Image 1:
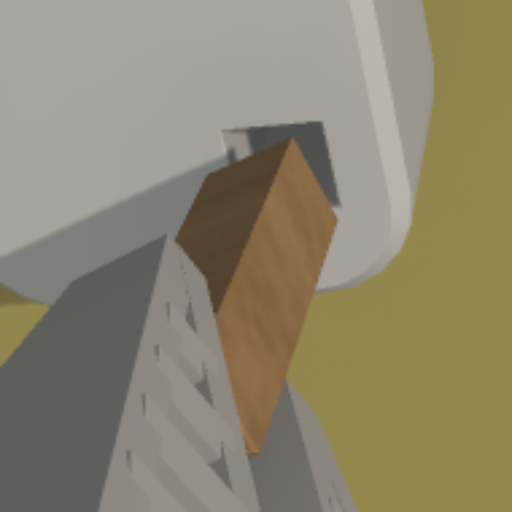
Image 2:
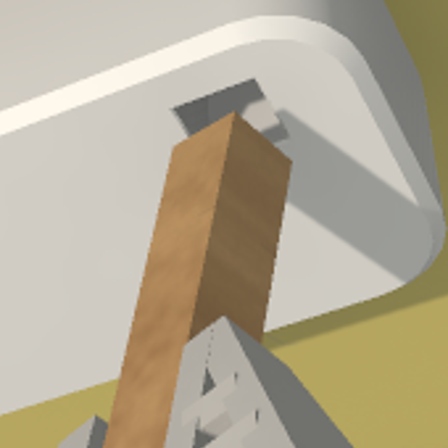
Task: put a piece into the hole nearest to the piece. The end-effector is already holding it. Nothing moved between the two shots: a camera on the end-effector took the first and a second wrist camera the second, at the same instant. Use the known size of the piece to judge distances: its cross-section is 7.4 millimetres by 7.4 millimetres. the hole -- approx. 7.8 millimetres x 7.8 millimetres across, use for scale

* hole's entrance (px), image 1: (280, 170)
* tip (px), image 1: (273, 195)
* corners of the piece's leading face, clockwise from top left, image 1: (207, 173), (293, 135), (339, 218), (253, 254)
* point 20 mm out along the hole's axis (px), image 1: (235, 328)
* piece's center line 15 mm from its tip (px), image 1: (237, 281)
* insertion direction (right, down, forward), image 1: [0.19, -0.58, 0.79]
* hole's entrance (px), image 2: (231, 124)
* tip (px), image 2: (233, 151)
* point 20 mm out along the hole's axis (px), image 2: (239, 291)
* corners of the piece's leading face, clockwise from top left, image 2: (173, 144), (235, 108), (292, 159), (231, 192)
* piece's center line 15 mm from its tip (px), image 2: (206, 282)
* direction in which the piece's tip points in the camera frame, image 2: [0.17, -0.78, 0.61]
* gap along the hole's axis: 3.5 mm
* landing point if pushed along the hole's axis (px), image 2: (231, 124)
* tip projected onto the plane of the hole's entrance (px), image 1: (280, 170)

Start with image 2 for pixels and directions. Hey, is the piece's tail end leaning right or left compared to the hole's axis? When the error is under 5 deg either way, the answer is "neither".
left

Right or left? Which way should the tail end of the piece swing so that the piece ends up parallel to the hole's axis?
right

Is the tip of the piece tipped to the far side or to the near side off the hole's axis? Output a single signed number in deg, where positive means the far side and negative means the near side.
-2.7

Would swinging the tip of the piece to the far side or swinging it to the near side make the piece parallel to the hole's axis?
far side

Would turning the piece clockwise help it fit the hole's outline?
Yes.

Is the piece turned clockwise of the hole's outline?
No.

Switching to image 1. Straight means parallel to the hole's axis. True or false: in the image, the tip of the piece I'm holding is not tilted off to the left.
True
